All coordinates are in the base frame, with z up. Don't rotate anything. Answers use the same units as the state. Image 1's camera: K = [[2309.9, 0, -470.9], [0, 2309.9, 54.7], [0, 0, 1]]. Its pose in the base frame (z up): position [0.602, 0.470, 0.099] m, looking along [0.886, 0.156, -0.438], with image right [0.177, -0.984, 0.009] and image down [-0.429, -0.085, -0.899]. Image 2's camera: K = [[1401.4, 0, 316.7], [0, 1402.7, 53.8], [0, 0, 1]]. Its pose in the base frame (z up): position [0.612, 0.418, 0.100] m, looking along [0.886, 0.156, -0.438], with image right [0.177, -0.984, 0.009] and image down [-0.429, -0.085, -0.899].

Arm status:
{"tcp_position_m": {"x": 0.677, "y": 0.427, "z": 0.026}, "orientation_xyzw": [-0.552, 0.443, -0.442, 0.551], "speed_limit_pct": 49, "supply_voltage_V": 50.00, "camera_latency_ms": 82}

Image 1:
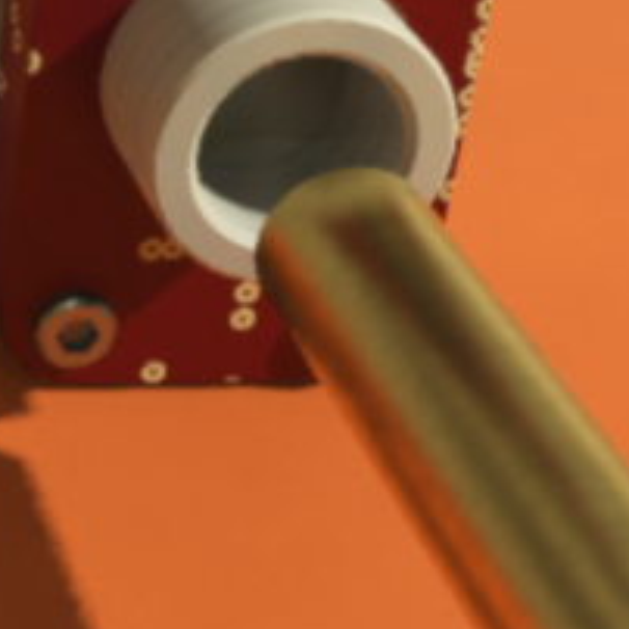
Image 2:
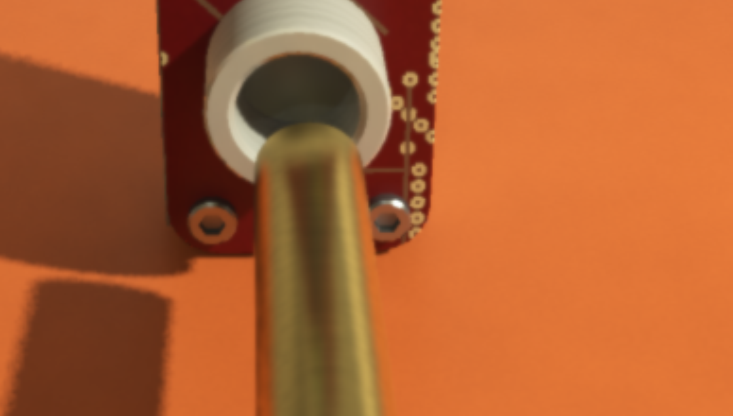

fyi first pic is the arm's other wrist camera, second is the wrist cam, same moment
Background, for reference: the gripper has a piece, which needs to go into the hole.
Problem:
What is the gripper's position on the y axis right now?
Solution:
0.427 m
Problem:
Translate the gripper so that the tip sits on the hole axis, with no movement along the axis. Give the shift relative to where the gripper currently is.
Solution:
{"x": 0.000, "y": 0.001, "z": 0.003}
